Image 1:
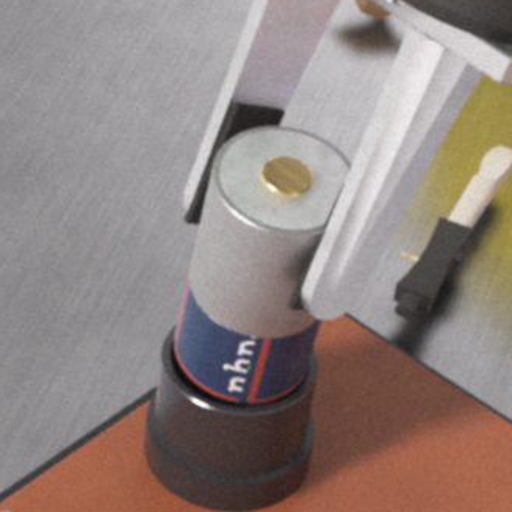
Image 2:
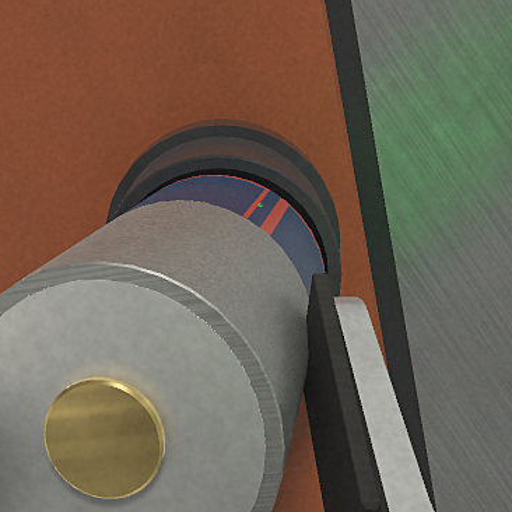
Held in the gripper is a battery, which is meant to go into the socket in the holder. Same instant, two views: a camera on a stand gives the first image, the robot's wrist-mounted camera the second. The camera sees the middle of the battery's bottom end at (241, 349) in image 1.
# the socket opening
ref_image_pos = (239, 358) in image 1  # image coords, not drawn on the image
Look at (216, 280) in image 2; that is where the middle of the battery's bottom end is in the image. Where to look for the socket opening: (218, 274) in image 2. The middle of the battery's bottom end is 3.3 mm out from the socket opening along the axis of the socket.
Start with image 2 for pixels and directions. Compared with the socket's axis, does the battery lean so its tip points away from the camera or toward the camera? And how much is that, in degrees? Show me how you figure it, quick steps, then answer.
Tip at (216, 280)
50 mm back along its center line: (135, 394)
If it were straight, that would be at (207, 414)
The difference has a component of 11.1 px toward the camera
At about 9.08 px/mm, that's 11.1 / 9.08 = 1.2 mm
Its tail end leans asin(1.2 / 50) = 1° that way, so its tip points away from the camera
Answer: Away, 1°
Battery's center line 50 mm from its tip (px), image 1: (277, 211)
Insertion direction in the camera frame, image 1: [-0.04, 0.76, 0.65]
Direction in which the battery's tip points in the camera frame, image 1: [-0.10, 0.65, 0.75]
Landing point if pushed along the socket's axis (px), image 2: (217, 274)
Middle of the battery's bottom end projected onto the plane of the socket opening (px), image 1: (240, 359)
